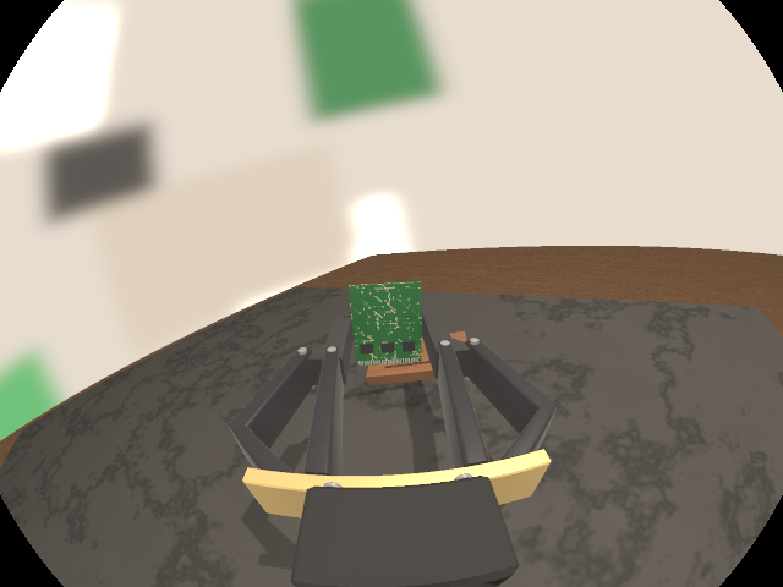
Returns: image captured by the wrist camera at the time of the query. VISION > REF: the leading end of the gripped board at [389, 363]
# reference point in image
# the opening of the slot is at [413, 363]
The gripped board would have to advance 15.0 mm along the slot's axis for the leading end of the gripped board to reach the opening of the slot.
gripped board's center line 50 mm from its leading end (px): [385, 295]
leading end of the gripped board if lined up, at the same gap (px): [410, 347]
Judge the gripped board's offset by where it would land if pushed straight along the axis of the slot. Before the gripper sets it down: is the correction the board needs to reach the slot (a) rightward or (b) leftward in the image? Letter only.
a
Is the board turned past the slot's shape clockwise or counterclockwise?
counterclockwise
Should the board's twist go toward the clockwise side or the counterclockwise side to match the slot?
clockwise
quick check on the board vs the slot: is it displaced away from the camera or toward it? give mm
toward the camera, 16.0 mm
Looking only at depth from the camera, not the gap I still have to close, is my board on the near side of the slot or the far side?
It's on the near side.
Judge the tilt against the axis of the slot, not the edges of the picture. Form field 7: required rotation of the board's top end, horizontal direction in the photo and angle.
Left, 9°
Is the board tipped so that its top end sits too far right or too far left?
right
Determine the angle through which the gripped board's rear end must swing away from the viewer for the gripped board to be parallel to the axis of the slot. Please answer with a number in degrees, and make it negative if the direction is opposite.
2
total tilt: 9°
